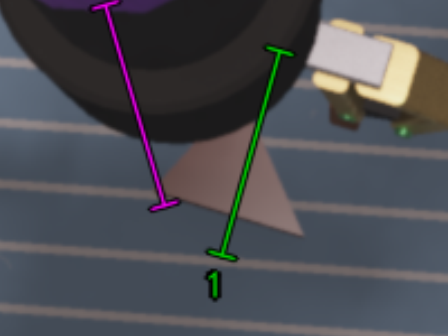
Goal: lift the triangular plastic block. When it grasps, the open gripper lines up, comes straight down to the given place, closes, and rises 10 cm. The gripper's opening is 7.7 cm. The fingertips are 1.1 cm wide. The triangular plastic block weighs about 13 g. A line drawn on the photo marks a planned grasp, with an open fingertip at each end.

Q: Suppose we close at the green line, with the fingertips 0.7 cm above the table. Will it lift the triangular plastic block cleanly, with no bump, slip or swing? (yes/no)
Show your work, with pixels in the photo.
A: Open fingertips: (221, 255) and (279, 51)
Way in: clear.
The fingers overlap it by 0.5 cm from their tips.
Width at the pads: 3.7 cm
Once gripped, the pads press on it about 25° from head-on.
Weight: about 13 g
Center of mass: (233, 174), 0.5 cm horizontally from the middle of where it's gripped
The pads can hold that.
Answer: yes
